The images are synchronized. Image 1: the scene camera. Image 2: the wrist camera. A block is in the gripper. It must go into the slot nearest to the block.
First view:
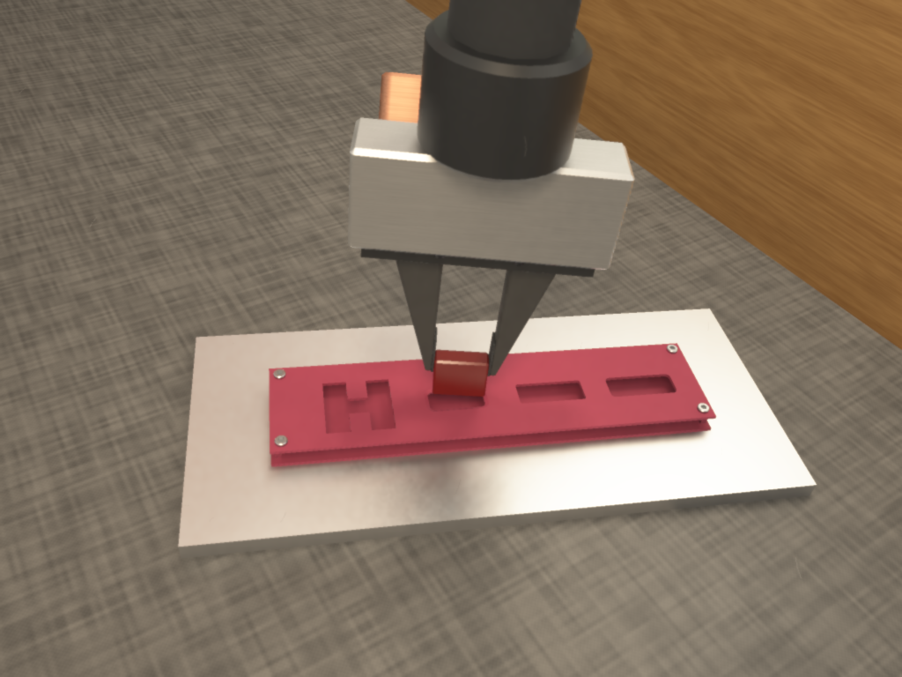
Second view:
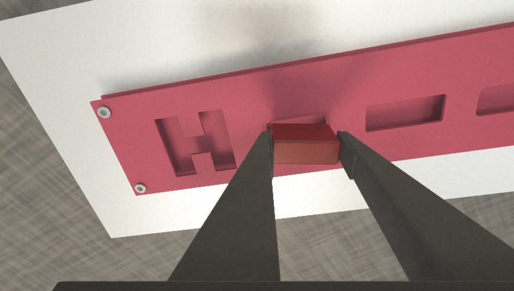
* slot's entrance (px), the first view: (456, 398)
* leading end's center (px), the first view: (458, 389)
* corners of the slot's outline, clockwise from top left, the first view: (427, 391), (481, 388), (486, 405), (430, 409)
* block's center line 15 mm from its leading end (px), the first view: (460, 367)
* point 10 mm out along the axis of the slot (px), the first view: (458, 384)
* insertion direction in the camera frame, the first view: [-0.07, 0.74, 0.67]
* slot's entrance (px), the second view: (296, 130)
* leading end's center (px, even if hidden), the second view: (299, 133)
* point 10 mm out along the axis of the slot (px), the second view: (299, 139)
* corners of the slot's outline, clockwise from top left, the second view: (265, 123), (325, 113), (327, 136), (269, 145)
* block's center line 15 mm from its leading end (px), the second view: (303, 146)
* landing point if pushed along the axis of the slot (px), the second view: (298, 128)
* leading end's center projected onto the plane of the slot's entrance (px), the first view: (457, 397)
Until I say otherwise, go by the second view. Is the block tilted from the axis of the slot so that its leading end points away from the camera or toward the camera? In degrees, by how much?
4.5° away
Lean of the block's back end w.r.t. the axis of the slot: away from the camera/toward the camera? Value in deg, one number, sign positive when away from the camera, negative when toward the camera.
-4.5
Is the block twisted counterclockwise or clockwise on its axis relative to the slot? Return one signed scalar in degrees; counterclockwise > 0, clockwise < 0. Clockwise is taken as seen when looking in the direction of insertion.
-10.2
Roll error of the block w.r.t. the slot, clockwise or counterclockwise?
clockwise
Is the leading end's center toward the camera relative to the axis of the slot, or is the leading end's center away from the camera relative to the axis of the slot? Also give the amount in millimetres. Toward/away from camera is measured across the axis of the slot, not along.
0.7 mm toward
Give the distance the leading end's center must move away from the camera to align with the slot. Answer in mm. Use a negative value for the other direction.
0.7
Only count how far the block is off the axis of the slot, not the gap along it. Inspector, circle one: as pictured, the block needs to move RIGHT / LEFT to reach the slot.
Left
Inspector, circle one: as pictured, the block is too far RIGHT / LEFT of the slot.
Right
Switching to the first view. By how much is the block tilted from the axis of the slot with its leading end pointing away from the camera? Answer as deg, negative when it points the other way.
-4.6
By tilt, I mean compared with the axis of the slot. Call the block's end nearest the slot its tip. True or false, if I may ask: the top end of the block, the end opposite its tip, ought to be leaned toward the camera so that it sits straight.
True
